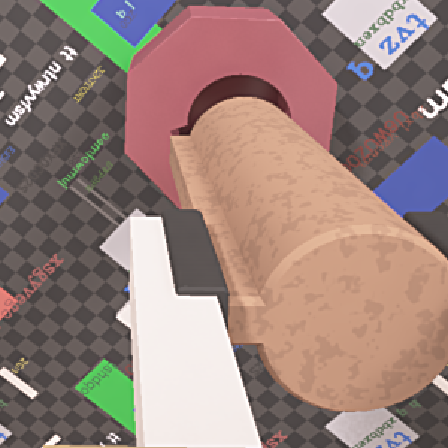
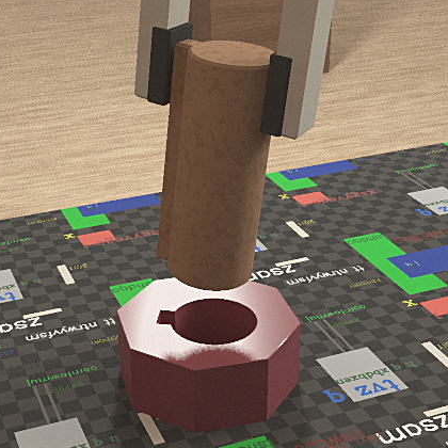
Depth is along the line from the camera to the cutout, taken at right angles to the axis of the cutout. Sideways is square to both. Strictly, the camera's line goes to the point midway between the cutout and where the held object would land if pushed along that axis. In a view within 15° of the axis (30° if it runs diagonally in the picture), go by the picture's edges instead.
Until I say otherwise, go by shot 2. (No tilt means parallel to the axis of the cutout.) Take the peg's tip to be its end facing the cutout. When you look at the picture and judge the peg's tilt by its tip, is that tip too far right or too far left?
The tip is too far left.

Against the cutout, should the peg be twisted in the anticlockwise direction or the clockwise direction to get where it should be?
anticlockwise

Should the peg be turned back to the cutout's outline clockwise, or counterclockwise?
counterclockwise

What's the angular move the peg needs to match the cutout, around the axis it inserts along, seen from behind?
21 degrees counterclockwise

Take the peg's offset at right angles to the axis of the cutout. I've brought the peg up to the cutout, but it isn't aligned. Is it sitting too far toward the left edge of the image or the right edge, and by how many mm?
The left edge, 1.9 mm

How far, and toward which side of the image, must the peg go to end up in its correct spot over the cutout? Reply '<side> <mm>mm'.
right 1.9mm

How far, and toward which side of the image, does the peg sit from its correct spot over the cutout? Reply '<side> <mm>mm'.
left 1.9mm
